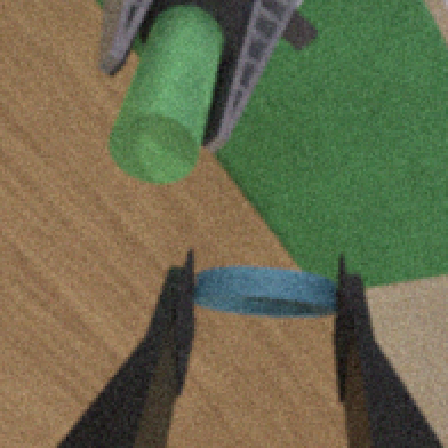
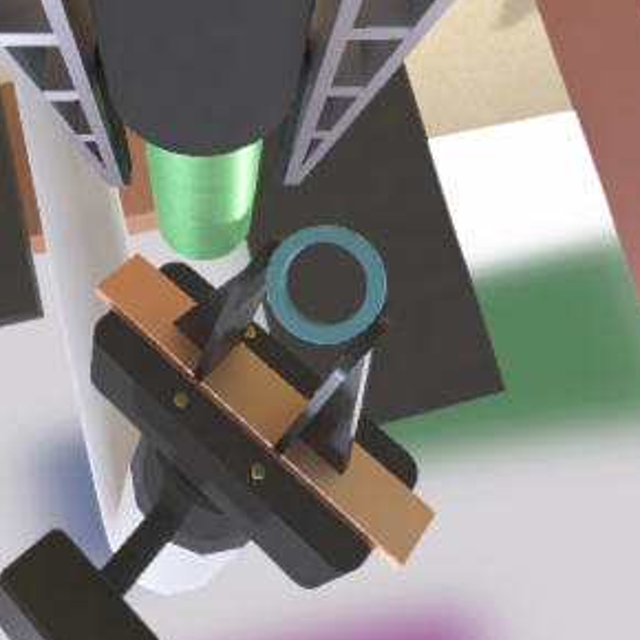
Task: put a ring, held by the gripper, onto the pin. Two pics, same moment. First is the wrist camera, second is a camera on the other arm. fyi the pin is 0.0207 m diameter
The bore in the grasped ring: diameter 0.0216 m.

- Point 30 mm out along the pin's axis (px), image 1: (124, 246)
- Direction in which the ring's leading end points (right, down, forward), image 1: [0.07, -0.92, 0.37]
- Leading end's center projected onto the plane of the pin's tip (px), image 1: (271, 201)
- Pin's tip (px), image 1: (153, 149)
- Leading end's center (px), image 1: (265, 280)
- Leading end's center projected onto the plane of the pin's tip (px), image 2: (341, 249)
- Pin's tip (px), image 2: (203, 217)
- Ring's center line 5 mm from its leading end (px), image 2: (326, 282)
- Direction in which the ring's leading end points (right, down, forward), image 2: [-0.36, 0.03, -0.93]
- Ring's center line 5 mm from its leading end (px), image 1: (264, 304)
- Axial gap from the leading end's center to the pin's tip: 24.5 mm
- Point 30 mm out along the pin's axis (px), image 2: (204, 263)
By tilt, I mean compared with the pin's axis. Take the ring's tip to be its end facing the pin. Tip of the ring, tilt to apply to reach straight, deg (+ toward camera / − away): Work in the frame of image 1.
-30°
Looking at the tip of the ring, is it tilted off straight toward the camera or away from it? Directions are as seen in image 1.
Toward
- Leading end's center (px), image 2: (323, 284)
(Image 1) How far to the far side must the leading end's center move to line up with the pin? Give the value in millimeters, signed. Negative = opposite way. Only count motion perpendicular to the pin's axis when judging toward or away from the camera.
-9.5
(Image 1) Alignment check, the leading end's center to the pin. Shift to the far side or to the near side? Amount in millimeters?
Near side, 9.5 mm
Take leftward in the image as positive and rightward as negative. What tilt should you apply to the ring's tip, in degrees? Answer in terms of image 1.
-4°
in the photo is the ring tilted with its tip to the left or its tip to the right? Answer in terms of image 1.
left
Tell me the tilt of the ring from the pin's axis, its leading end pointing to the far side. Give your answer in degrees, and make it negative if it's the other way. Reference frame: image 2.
-28
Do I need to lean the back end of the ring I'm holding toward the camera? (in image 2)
Yes.
